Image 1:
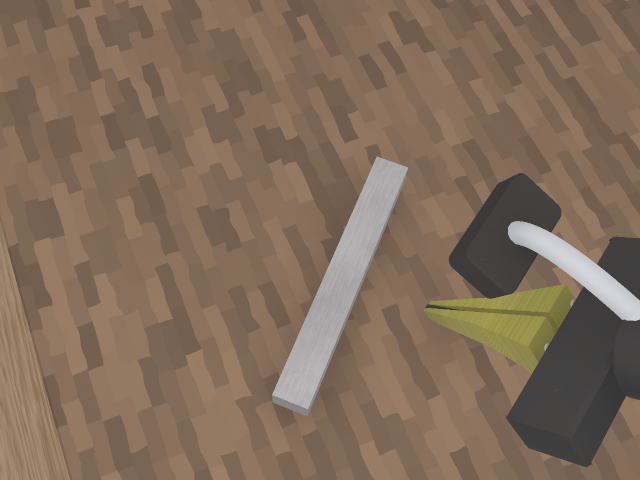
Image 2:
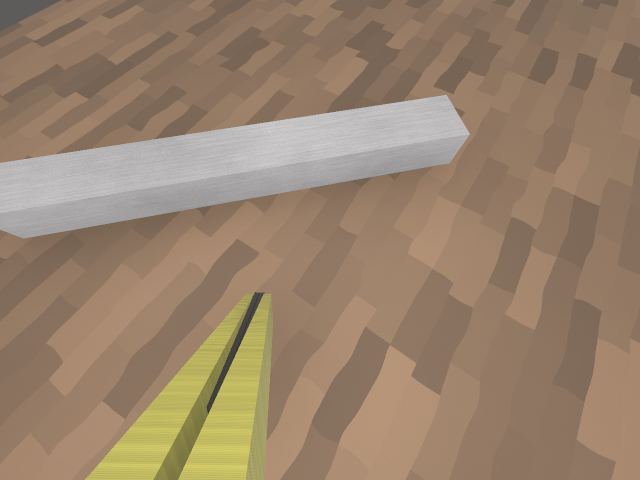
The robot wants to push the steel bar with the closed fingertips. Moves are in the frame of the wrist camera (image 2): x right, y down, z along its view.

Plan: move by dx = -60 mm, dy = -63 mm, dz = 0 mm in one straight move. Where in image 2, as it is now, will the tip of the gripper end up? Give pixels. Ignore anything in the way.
(95, 132)

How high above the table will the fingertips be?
34 mm

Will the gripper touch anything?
No
